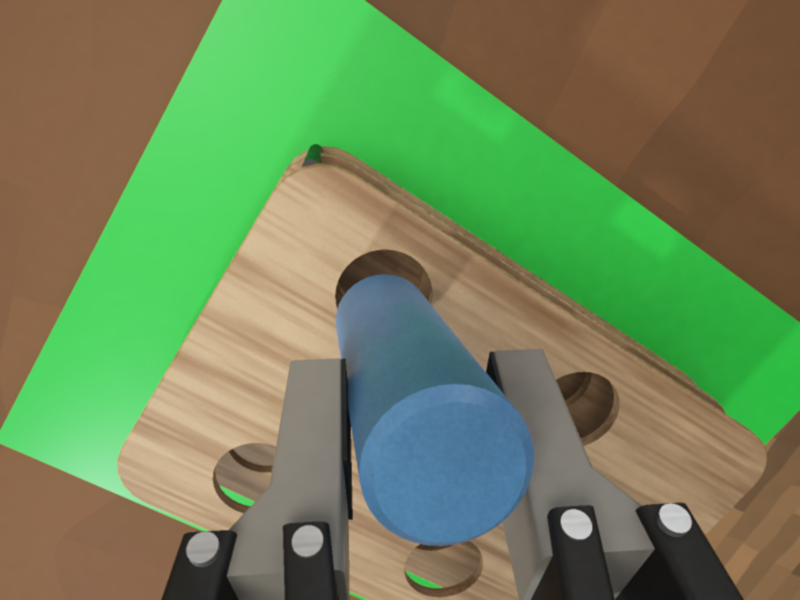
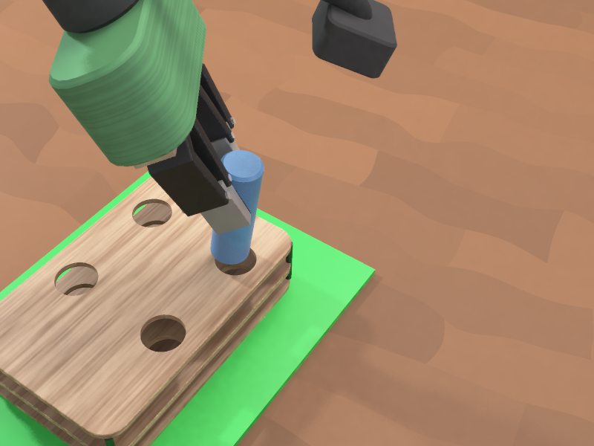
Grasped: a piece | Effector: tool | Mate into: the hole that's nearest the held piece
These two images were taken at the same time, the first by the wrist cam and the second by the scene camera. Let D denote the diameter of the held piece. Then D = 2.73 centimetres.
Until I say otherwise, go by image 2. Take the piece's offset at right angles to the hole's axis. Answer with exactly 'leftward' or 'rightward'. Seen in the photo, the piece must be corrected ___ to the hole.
rightward

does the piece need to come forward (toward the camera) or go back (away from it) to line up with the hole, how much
forward, 1.4 mm

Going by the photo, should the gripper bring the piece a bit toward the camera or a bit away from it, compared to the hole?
A bit toward the camera, 1.4 mm.

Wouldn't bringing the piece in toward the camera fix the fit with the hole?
Yes

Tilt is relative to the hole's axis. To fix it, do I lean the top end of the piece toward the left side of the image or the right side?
Left side

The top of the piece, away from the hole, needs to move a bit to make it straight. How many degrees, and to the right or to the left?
7° to the left

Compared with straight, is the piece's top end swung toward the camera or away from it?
The top end is swung toward the camera.

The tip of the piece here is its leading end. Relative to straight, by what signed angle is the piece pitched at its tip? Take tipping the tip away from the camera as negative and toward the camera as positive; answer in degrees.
-4°

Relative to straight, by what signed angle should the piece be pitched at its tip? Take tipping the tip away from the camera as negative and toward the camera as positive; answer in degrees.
+4°
